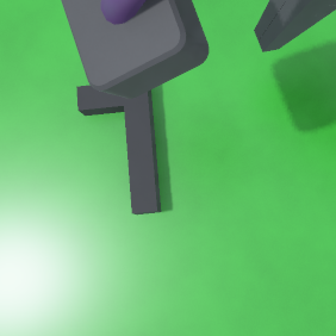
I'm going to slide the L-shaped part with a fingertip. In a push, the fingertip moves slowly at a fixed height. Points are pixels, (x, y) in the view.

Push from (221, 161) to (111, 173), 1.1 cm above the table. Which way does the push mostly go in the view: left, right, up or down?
left

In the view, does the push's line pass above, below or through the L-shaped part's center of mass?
Below it

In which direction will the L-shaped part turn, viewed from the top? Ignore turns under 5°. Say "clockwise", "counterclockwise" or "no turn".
clockwise
